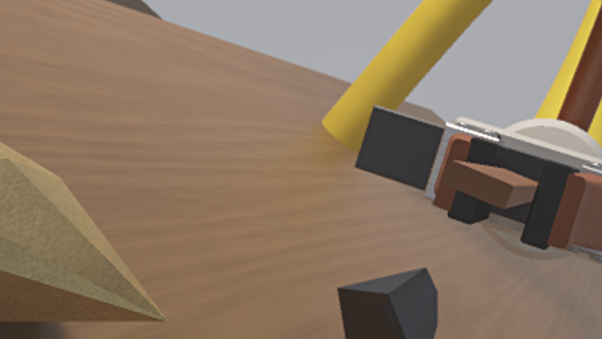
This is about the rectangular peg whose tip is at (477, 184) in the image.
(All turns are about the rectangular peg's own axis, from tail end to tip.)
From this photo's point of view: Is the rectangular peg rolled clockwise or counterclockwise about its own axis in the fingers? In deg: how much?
Clockwise, 5 degrees
